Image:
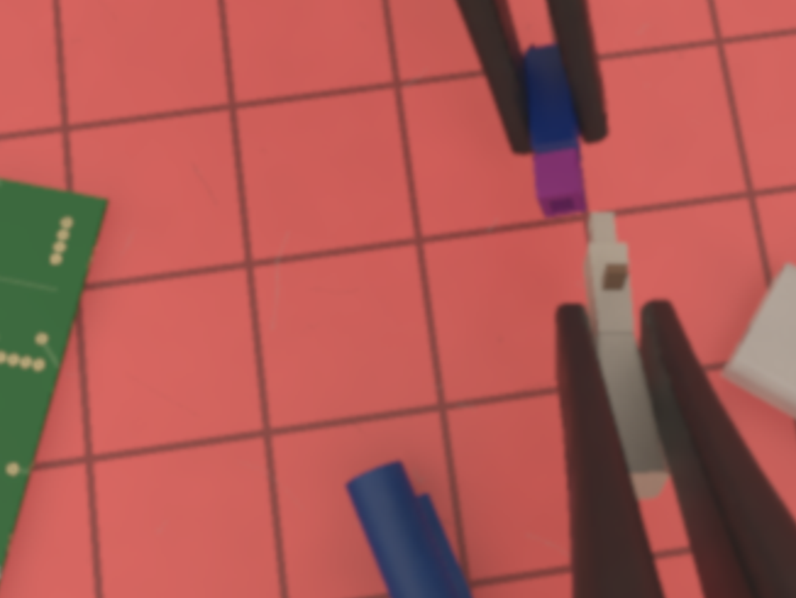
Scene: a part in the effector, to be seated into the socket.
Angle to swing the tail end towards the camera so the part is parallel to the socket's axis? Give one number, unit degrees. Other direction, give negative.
-2

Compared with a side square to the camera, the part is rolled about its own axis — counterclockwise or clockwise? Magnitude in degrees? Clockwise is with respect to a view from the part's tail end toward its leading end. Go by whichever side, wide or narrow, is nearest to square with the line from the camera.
Unclear from this view: somewhere between 39 deg clockwise and 11 deg counterclockwise. I'd look again from closer, or from another side.

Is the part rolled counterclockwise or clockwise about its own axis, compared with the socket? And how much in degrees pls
Unclear from this view: somewhere between 56 deg clockwise and 6 deg clockwise. A closer look or another angle would help.

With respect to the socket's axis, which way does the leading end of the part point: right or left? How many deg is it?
0 deg

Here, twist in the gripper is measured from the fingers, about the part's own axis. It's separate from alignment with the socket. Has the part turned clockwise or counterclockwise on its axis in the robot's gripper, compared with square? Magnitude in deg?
Unclear from this view: somewhere between 13 deg clockwise and 37 deg counterclockwise. I'd look again from closer, or from another side.
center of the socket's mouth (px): (562, 204)
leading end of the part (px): (600, 217)
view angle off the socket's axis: 59 deg
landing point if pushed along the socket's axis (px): (599, 202)
